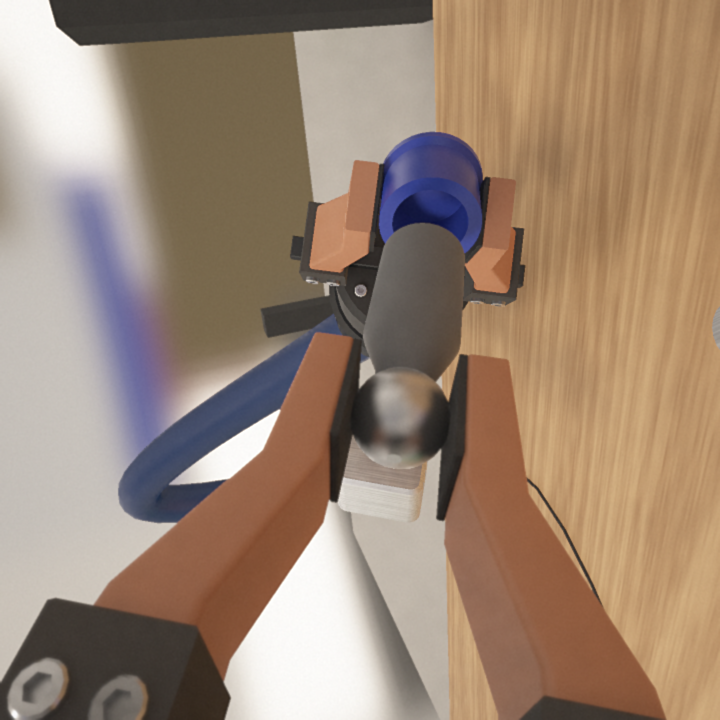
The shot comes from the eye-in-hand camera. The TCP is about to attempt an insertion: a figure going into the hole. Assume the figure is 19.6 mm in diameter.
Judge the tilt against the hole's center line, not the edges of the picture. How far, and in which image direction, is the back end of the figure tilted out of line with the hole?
4° to the left

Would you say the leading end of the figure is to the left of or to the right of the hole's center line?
Left

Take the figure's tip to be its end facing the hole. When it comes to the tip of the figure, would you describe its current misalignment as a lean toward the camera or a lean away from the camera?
Away

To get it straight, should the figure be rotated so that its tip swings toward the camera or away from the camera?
Toward the camera

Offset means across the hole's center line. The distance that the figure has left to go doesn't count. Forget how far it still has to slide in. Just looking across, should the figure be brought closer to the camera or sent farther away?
farther away
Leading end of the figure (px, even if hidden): (423, 258)
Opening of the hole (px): (429, 224)
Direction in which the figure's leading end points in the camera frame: [0.17, -0.69, 0.70]
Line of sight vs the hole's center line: 33°
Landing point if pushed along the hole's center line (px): (424, 217)
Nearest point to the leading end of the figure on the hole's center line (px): (429, 265)
